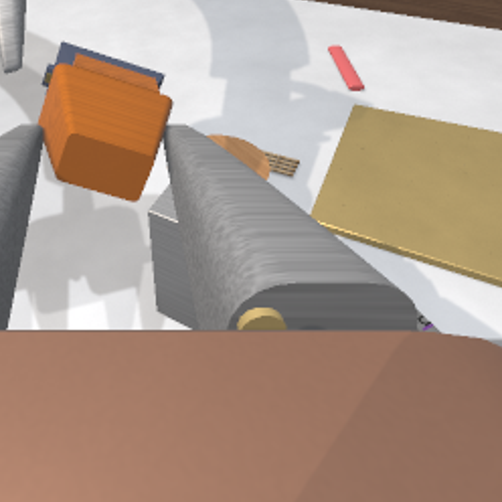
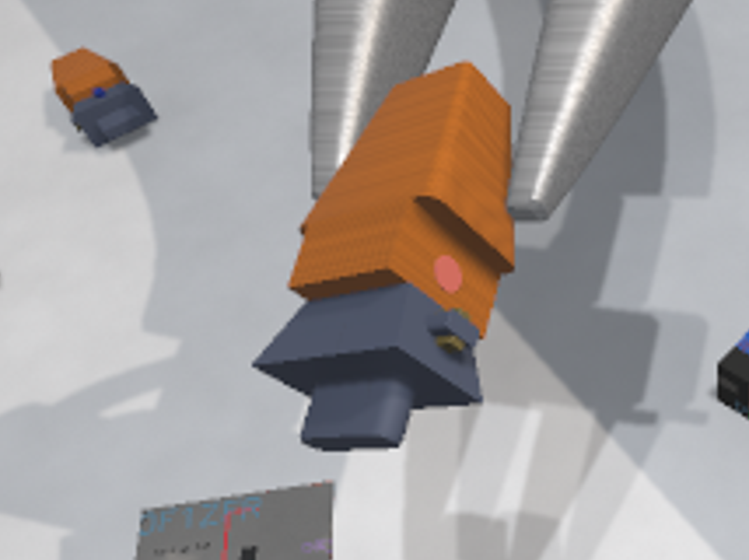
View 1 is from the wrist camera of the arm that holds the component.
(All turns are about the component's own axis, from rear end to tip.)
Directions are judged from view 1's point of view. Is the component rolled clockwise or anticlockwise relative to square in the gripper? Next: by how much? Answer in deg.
Clockwise, 18°

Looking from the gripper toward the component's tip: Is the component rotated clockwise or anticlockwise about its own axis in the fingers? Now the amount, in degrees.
Clockwise, 18°

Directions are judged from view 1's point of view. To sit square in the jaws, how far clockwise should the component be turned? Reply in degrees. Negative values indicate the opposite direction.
-18

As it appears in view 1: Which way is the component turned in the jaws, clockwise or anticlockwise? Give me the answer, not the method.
Clockwise
